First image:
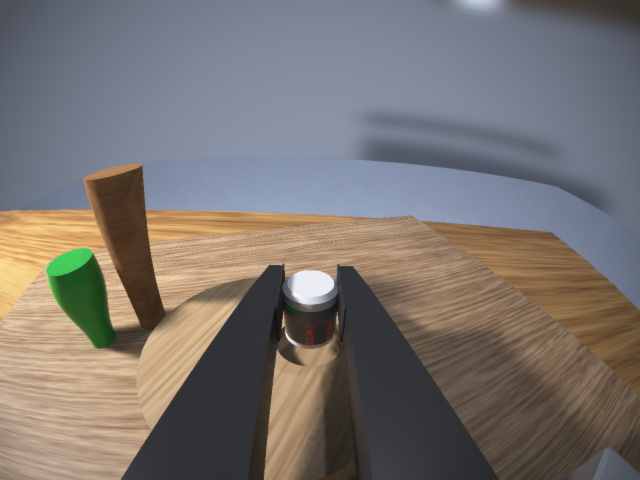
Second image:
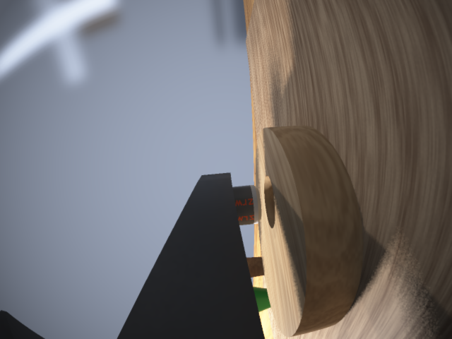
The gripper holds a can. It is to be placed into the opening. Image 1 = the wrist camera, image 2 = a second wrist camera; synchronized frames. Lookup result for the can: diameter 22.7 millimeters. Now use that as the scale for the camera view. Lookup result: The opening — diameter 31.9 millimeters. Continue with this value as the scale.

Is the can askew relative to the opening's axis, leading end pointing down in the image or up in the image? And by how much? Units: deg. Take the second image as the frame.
0 degrees
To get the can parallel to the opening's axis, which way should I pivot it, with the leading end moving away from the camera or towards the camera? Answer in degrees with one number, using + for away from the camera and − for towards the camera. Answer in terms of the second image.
0
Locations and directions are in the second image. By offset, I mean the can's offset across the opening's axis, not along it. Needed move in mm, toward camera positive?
-1.6 mm
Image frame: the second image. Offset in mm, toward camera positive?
1.6 mm
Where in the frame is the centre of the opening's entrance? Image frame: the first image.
[309, 340]
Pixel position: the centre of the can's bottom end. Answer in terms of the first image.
[310, 333]
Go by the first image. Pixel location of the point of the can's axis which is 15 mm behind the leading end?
[310, 308]
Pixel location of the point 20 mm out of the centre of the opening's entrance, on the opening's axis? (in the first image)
[309, 309]
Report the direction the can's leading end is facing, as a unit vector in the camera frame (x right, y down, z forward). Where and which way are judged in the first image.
[-0.03, 0.90, 0.44]
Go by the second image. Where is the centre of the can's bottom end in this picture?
[258, 203]
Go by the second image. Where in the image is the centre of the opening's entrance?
[269, 201]
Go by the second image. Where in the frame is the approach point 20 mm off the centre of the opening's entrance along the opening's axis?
[235, 205]
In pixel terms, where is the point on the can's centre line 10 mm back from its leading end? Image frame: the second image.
[241, 205]
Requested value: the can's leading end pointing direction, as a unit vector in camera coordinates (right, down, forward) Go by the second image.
[1.00, -0.09, -0.02]
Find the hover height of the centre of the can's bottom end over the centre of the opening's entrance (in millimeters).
6.4
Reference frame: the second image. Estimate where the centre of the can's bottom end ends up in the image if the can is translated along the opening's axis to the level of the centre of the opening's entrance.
[269, 202]
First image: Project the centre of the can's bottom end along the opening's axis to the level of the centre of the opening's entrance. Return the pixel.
[310, 343]
